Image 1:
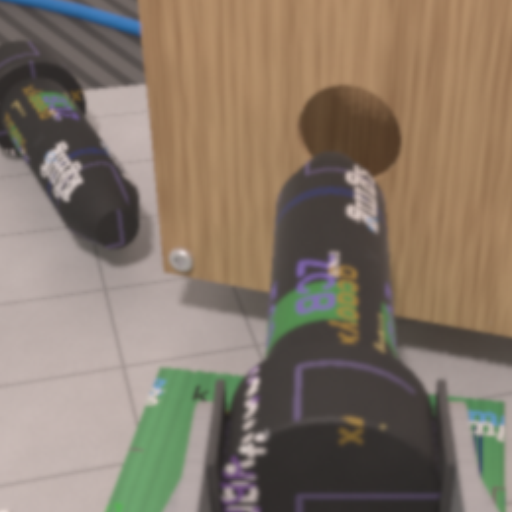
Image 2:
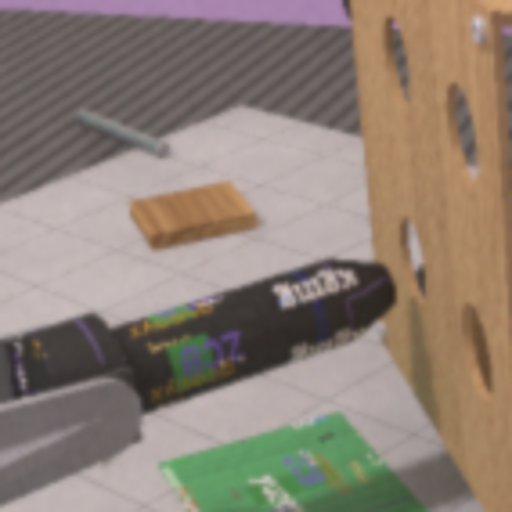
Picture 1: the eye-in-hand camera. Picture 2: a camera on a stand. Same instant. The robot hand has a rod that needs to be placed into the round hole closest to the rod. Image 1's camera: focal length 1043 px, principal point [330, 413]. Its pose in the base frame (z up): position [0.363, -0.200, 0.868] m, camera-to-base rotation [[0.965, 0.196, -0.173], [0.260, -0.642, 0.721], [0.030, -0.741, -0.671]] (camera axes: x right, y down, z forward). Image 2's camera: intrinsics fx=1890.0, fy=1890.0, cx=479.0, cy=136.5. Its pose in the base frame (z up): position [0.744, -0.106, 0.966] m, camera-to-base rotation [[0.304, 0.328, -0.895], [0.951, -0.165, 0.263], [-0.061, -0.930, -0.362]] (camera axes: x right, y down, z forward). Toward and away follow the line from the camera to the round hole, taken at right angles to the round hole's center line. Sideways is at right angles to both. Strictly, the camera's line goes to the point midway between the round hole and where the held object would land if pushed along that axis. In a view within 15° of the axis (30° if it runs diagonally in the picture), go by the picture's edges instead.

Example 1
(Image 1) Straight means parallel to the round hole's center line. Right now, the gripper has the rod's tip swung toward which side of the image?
Left

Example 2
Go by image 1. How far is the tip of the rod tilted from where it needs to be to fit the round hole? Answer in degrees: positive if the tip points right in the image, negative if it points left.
-14°

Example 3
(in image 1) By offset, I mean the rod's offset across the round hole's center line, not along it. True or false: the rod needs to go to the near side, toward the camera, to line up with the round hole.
True

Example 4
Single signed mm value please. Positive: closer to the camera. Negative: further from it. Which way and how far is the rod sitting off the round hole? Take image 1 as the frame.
-6.3
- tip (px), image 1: [330, 177]
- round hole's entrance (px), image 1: [348, 136]
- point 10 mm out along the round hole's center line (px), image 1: [336, 158]
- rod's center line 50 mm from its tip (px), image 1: [330, 321]
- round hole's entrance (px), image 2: [412, 261]
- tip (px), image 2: [385, 284]
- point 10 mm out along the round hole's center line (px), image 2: [375, 268]
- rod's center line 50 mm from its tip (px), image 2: [208, 344]
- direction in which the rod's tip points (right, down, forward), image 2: [0.84, -0.25, 0.48]
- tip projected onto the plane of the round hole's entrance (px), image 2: [412, 279]
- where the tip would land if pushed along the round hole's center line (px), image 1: [339, 161]
